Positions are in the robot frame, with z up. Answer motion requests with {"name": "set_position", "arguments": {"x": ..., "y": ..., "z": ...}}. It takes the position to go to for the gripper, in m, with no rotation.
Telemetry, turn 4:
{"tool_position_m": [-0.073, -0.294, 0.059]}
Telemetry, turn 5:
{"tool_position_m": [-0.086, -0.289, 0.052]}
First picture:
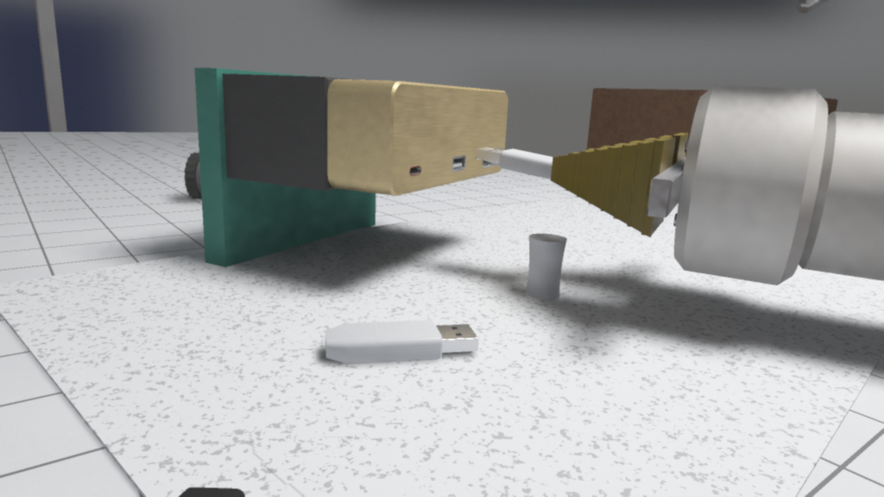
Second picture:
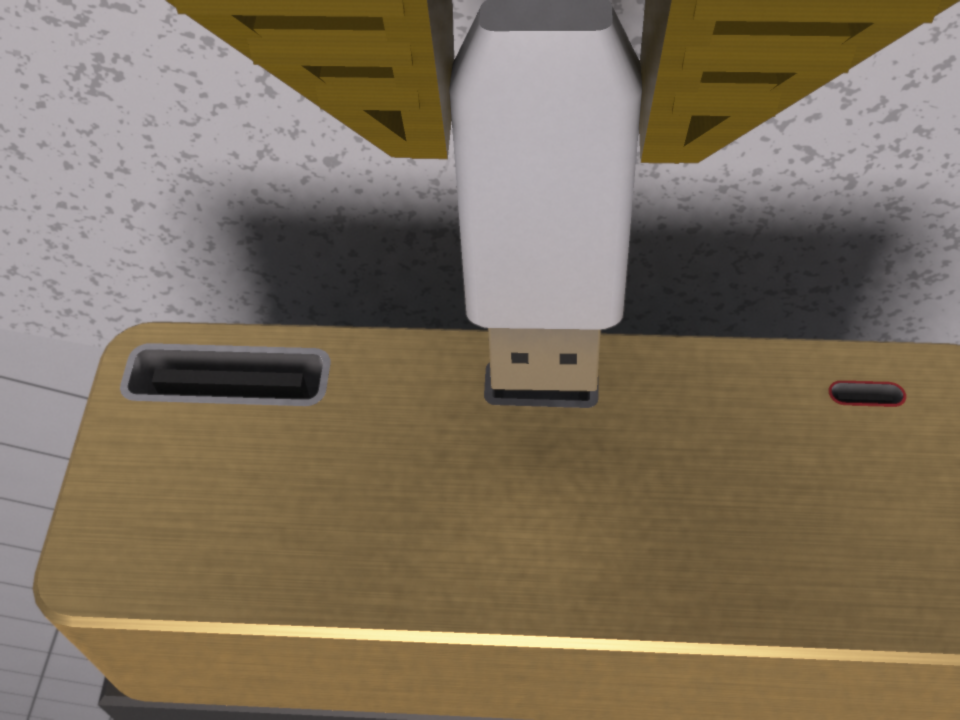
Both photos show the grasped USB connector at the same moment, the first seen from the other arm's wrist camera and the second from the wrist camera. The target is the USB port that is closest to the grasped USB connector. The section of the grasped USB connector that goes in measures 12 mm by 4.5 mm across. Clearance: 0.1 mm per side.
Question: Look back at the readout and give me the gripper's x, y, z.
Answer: [-0.086, -0.289, 0.052]
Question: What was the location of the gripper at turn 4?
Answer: [-0.073, -0.294, 0.059]
